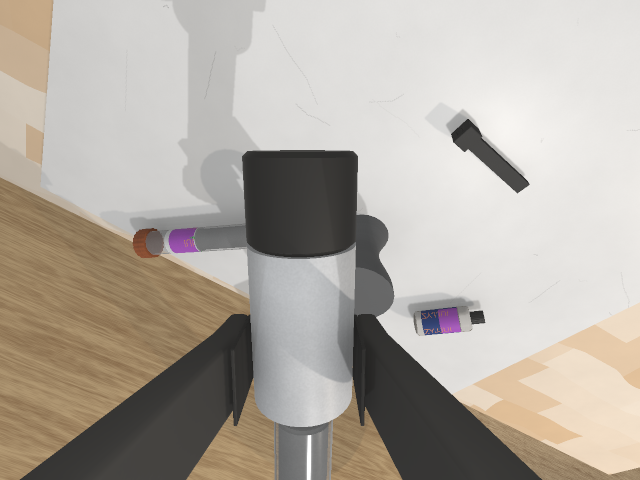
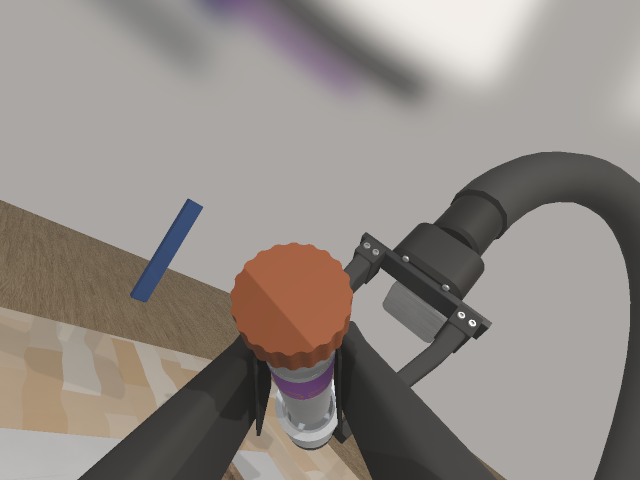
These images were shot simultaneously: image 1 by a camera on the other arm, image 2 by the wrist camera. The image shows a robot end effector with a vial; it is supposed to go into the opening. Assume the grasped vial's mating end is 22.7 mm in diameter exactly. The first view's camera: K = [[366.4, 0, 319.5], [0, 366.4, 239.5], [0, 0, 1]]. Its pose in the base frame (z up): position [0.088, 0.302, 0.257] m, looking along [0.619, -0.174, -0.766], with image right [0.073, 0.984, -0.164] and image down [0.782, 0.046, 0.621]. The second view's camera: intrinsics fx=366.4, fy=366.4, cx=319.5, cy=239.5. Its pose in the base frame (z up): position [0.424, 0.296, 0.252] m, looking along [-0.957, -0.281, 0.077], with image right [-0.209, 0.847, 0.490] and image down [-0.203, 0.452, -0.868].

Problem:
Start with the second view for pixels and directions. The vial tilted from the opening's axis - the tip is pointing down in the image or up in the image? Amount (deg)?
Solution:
Down, 1 degree
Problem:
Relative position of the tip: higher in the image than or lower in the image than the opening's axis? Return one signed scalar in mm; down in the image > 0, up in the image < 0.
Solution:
0.1
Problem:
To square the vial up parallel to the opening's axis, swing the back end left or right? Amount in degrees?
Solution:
Right, 1 degree
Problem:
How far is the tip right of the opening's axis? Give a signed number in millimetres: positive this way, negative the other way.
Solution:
-0.1
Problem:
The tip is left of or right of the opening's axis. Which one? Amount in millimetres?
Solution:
Left, 0.1 mm
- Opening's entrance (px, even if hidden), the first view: (303, 391)
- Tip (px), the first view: (303, 410)
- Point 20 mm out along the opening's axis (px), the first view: (304, 435)
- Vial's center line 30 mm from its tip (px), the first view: (302, 474)
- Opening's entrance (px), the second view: (308, 403)
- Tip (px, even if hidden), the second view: (308, 400)
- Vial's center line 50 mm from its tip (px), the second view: (304, 376)
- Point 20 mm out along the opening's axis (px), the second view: (308, 396)
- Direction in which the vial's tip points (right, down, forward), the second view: [0.00, 0.56, 0.83]
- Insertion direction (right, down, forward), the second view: [-0.01, 0.54, 0.84]
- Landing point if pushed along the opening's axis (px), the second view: (308, 403)
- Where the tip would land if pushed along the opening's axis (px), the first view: (303, 390)
